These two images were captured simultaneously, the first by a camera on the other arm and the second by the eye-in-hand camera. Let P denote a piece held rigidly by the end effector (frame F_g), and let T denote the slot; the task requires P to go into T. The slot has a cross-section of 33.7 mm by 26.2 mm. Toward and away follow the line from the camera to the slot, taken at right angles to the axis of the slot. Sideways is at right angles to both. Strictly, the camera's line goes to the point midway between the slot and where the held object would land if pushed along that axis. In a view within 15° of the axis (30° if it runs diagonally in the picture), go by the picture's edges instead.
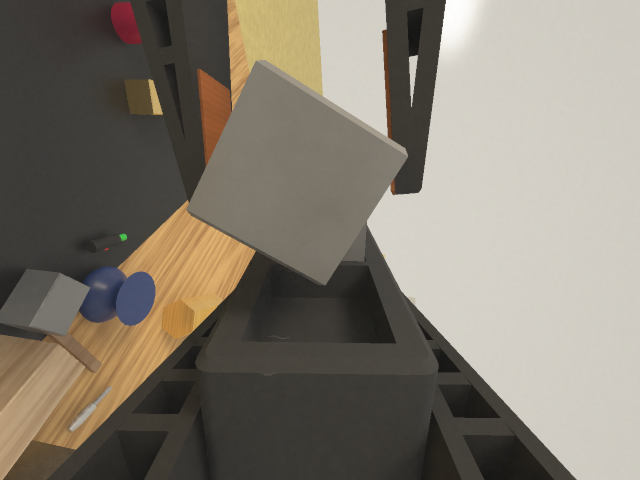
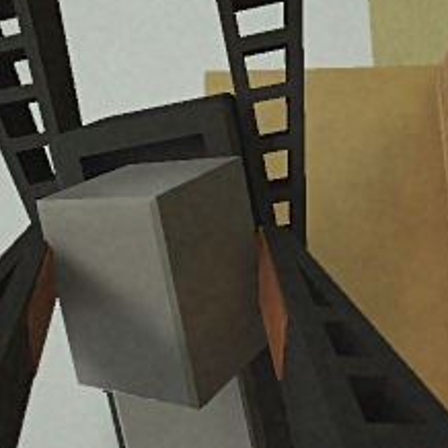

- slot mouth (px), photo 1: [319, 294]
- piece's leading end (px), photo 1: [271, 227]
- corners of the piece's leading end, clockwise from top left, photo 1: [191, 215], [240, 189], [321, 235], [318, 284]
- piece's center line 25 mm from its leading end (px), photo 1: [333, 118]
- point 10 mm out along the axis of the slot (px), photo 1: [319, 251]
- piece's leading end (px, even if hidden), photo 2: [200, 245]
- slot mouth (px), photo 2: [156, 224]
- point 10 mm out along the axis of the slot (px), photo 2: [149, 237]
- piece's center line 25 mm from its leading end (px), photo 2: [112, 300]
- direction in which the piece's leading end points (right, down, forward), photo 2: [0.59, -0.23, 0.78]
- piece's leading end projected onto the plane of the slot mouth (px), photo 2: [206, 225]
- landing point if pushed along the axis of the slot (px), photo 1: [274, 289]

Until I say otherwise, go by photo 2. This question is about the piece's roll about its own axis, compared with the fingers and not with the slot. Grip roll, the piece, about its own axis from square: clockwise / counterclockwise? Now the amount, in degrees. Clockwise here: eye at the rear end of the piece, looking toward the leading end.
counterclockwise, 15 degrees

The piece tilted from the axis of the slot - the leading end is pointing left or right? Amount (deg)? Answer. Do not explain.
right, 23 degrees

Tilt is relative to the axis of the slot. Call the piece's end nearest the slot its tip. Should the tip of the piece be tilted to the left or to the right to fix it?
The tip should be tilted to the left.

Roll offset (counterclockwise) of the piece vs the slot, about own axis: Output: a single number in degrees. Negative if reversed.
-1

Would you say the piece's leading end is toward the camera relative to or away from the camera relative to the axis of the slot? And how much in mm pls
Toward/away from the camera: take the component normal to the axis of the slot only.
toward, 4 mm

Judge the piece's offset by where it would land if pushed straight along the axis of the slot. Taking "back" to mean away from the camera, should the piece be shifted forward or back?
back

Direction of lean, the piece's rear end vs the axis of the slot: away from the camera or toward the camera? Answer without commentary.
away

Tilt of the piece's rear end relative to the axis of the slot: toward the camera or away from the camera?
away
